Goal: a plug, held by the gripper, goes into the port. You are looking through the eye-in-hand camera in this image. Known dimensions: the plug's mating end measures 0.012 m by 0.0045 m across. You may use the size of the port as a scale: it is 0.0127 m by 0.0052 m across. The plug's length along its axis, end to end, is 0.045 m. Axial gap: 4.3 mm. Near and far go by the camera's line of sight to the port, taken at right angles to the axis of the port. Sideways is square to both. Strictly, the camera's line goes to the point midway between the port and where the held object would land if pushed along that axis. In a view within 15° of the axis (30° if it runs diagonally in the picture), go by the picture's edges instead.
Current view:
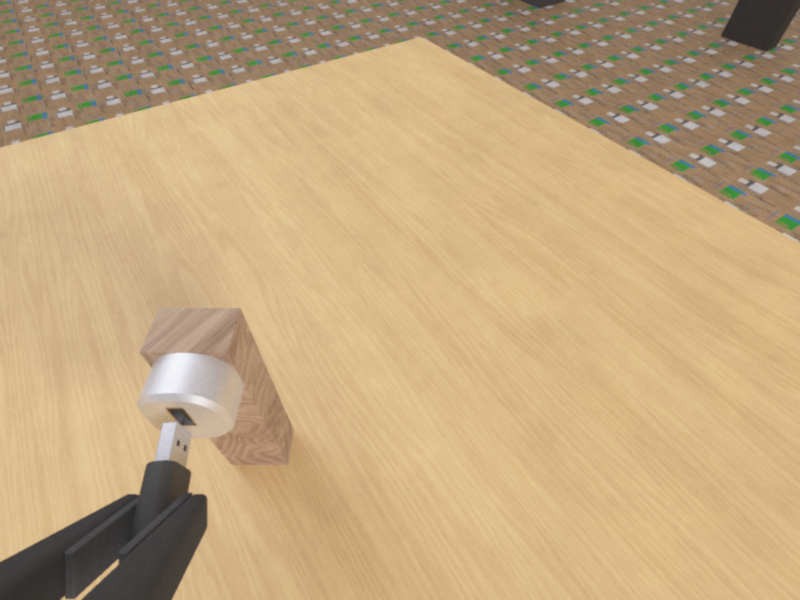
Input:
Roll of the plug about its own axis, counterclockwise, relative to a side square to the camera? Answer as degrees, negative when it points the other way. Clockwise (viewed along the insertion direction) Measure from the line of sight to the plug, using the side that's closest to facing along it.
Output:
25

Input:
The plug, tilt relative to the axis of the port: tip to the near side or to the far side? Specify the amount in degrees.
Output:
Near side, 3°

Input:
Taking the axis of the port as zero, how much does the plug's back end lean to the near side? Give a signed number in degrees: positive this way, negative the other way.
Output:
-3

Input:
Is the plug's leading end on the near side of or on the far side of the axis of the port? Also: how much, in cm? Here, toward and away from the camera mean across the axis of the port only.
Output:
Near side, 0.11 cm

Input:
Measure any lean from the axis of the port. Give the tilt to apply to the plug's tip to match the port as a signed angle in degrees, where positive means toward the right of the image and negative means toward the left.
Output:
+7°

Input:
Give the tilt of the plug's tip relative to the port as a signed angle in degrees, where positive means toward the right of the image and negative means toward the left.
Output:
-7°

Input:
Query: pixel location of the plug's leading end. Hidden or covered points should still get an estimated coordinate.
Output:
(178, 428)

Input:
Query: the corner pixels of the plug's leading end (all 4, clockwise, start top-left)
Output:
(162, 422), (177, 421), (192, 433), (178, 434)

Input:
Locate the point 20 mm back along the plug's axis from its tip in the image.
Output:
(164, 495)

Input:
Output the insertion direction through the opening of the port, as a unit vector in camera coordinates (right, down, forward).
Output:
[0.00, -0.77, 0.64]

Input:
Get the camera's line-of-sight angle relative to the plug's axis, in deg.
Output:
72°

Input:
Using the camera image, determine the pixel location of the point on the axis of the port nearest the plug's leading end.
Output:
(177, 429)
